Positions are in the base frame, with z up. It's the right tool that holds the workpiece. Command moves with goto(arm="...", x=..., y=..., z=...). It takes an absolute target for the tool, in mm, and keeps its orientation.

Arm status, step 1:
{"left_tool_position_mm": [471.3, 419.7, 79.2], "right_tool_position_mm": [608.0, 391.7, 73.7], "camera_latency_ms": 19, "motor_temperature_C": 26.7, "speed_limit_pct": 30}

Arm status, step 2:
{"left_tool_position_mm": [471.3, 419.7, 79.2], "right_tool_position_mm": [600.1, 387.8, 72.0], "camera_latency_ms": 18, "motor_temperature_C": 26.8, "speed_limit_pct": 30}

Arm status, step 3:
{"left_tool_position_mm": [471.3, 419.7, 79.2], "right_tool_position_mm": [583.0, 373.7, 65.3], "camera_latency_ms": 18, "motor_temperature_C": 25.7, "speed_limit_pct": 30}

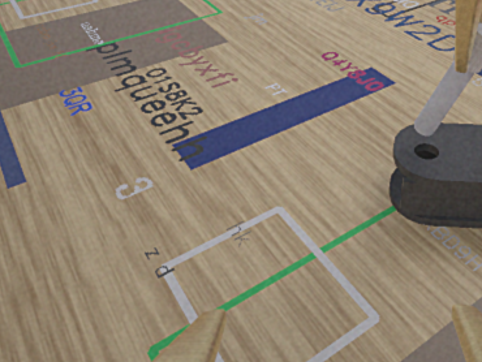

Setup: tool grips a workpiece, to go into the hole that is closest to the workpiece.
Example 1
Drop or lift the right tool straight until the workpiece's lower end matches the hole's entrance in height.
goto(arm="right", x=583.0, y=373.7, z=57.8)

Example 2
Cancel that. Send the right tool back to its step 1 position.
goto(arm="right", x=608.0, y=391.7, z=73.7)

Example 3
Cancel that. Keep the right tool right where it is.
goto(arm="right", x=583.0, y=373.7, z=65.3)
